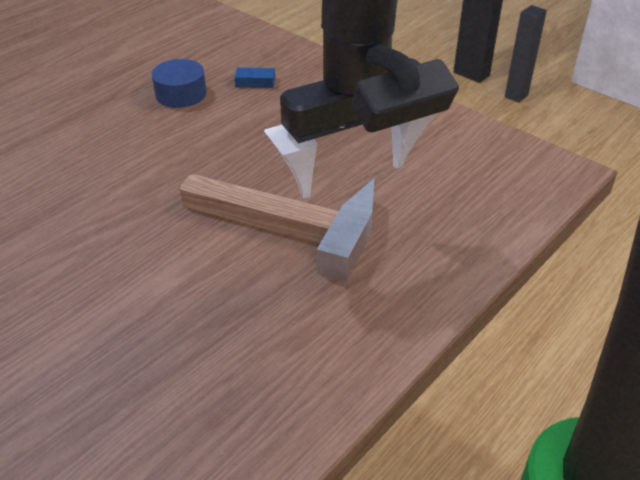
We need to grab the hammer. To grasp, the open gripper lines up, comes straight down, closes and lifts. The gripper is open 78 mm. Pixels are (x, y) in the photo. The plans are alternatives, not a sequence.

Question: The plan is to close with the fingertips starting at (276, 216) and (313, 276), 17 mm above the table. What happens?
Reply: A finger hits the hammer on the way in.

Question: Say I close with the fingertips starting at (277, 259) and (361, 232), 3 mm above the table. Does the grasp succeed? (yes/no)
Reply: no
